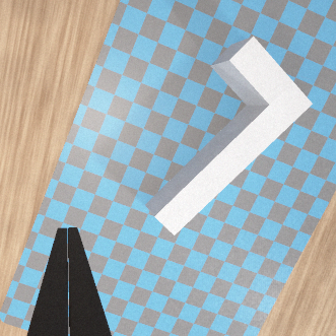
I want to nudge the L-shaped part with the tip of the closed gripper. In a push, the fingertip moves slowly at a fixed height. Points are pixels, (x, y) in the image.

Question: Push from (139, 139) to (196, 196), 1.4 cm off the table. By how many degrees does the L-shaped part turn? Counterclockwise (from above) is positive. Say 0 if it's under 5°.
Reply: 17
